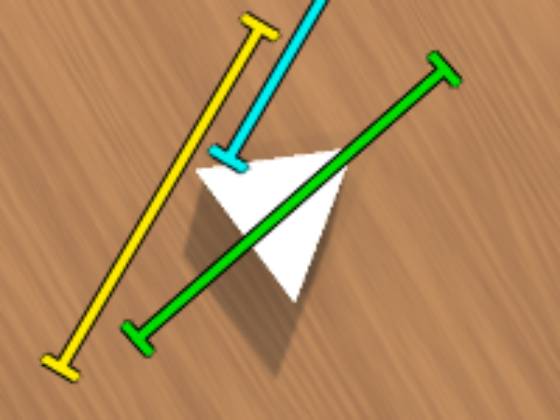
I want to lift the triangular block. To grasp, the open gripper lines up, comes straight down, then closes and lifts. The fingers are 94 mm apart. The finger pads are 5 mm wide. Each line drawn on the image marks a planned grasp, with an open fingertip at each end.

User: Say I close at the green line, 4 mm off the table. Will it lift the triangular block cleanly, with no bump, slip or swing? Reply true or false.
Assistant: true
